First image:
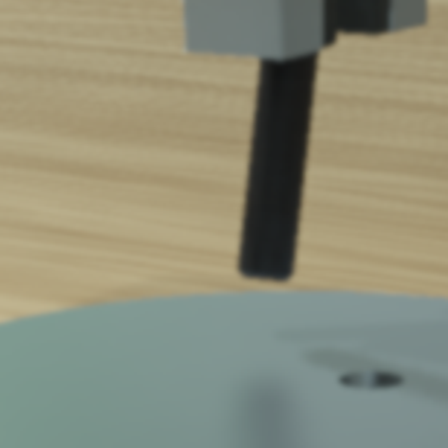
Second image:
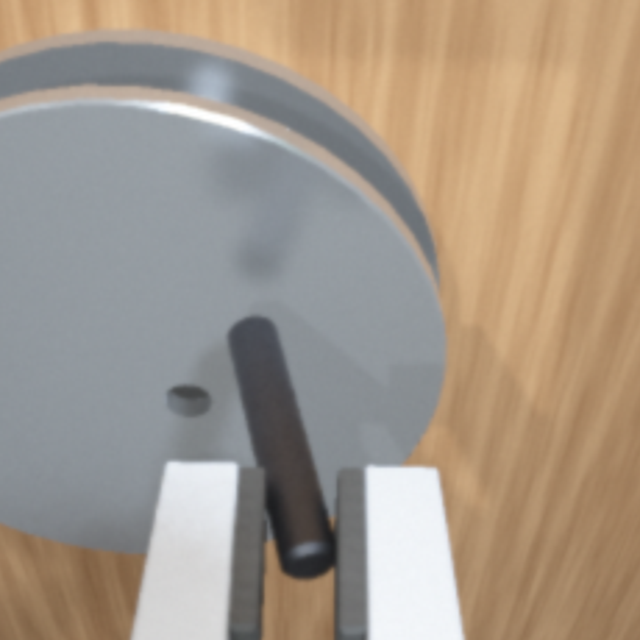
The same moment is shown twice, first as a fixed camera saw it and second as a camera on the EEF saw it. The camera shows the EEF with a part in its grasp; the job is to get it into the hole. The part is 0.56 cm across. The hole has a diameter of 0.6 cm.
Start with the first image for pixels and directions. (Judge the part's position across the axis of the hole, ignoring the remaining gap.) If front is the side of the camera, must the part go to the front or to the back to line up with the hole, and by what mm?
To the front, 17 mm.
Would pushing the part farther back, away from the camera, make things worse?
Yes
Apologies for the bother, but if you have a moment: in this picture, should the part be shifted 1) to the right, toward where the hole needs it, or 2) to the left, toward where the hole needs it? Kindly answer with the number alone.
1
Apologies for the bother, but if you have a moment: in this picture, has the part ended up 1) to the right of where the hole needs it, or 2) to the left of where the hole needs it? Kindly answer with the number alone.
2
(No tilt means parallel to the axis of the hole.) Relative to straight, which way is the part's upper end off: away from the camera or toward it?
Its upper end is off away from the camera.
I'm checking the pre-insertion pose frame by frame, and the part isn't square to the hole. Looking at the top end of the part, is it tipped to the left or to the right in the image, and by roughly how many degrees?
To the right, about 6°
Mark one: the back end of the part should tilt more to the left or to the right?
left
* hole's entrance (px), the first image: (371, 380)
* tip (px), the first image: (264, 279)
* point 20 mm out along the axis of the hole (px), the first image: (374, 157)
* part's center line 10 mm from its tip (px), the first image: (276, 173)
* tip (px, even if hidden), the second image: (251, 331)
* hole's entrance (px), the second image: (188, 401)
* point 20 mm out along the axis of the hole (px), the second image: (173, 532)
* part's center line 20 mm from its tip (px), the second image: (287, 471)
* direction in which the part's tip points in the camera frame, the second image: [-0.20, -0.81, 0.56]
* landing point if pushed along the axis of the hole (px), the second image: (253, 298)
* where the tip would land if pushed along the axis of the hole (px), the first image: (264, 334)
